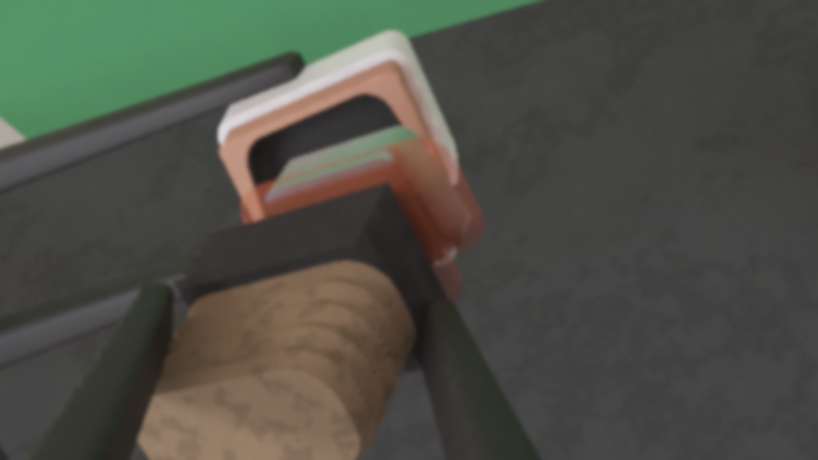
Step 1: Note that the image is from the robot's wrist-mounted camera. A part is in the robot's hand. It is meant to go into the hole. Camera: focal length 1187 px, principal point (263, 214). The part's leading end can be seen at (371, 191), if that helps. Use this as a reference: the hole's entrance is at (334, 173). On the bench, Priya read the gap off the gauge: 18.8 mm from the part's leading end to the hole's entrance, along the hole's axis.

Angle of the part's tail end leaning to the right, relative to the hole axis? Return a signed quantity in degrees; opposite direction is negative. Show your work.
Tip at (371, 191)
50 mm back along its center line: (255, 404)
If it were straight, that would be at (360, 345)
The difference has a component of 97.1 px to the left
At about 8.74 px/mm, that's 97.1 / 8.74 = 11.1 mm
Its tail end leans asin(11.1 / 50) = 13° that way, so its tip points to the right
So: -13
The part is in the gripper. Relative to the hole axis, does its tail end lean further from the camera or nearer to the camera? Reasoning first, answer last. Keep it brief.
Tip at (371, 191)
50 mm back along its center line: (255, 404)
If it were straight, that would be at (360, 345)
The difference has a component of 82.4 px further from the camera
At about 7.67 px/mm, that's 82.4 / 7.67 = 10.7 mm
Its tail end leans asin(10.7 / 50) = 12° that way, so its tip points nearer to the camera
So: further
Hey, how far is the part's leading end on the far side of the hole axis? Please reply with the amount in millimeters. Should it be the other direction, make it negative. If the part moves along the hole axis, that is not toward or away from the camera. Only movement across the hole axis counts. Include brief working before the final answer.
Tip at (371, 191), hole at (334, 173)
Gap along the axis ≈ 18.8 mm
Pushed straight in, it lands at (374, 151)
Its miss has a component of 26.0 px nearer to the camera
Scale that way ≈ 5.7 px/mm
Offset = 26.0 / 5.7 = 4.6 mm
So: -4.6
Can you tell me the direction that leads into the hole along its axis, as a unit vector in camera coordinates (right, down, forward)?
[0.11, -0.36, 0.93]
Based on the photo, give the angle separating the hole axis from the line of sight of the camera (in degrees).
20°
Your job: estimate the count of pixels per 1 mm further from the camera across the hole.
5.6
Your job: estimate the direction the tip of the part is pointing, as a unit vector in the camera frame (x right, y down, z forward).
[0.34, -0.52, 0.78]
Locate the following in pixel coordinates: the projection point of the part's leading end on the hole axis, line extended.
(328, 214)
